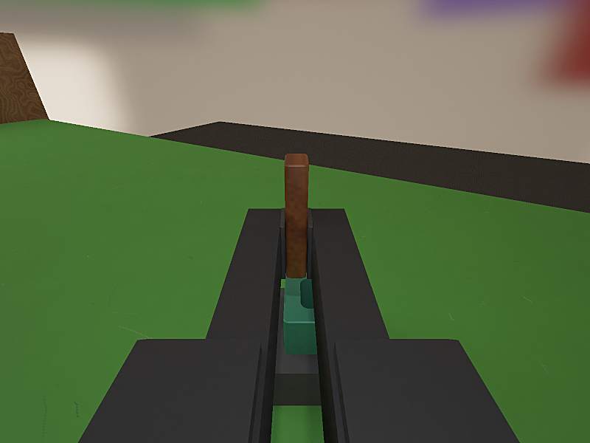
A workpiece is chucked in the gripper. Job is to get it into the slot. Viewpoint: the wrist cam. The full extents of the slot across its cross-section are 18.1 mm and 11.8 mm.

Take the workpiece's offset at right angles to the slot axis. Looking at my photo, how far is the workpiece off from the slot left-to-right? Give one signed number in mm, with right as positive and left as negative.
-8 mm
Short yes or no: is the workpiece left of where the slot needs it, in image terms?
Yes
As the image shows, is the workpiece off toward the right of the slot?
No
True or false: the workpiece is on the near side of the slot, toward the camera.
False
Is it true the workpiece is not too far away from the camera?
No
